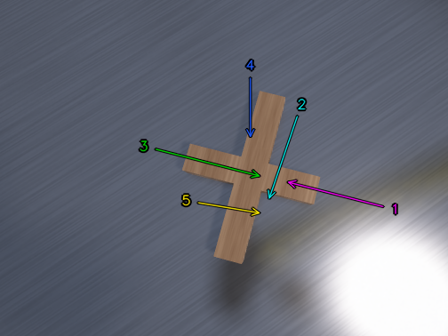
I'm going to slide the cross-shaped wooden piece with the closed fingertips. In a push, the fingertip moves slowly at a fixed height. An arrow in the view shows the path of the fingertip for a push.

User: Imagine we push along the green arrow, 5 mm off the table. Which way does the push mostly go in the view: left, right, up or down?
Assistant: right

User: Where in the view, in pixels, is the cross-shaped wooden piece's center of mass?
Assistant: (251, 174)

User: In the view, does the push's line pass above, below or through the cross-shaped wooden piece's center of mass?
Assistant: Through it

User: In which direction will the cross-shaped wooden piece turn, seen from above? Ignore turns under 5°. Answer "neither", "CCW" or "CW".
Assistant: neither
